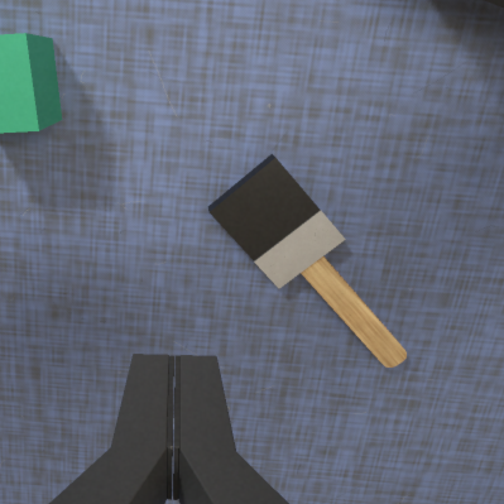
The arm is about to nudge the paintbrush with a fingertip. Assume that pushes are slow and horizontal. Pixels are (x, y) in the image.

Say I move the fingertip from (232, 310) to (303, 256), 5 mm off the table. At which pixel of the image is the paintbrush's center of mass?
(304, 255)

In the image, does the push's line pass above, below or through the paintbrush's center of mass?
Through it

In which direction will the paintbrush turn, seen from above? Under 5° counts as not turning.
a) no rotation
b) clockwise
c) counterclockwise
a
